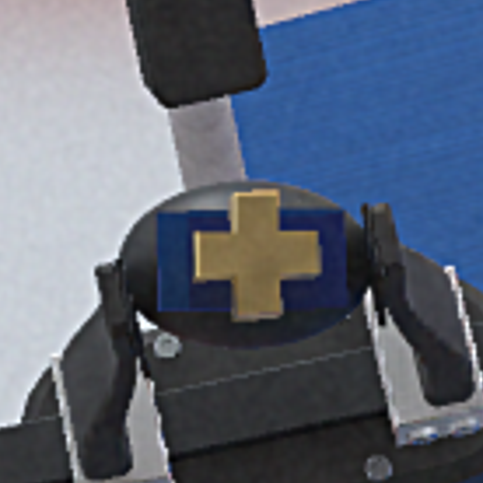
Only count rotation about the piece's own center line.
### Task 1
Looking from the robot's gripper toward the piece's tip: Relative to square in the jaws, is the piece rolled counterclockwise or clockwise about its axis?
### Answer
Counterclockwise
